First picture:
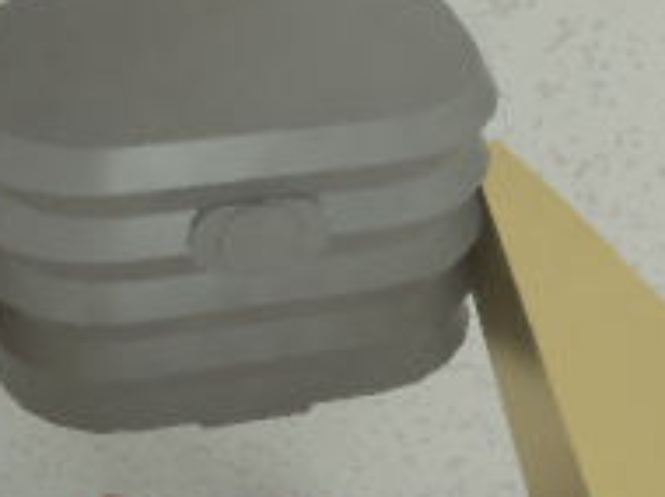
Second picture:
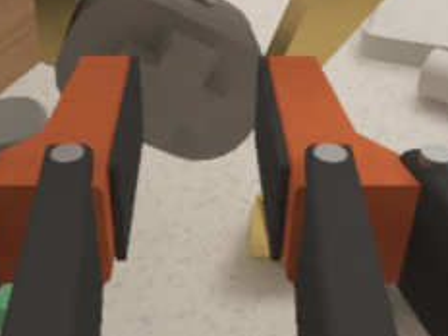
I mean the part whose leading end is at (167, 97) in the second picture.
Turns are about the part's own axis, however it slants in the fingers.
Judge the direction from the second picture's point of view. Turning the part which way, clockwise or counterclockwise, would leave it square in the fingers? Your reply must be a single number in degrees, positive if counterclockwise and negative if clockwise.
8.8

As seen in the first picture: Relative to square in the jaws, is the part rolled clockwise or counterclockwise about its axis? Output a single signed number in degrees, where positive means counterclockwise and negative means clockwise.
8.8
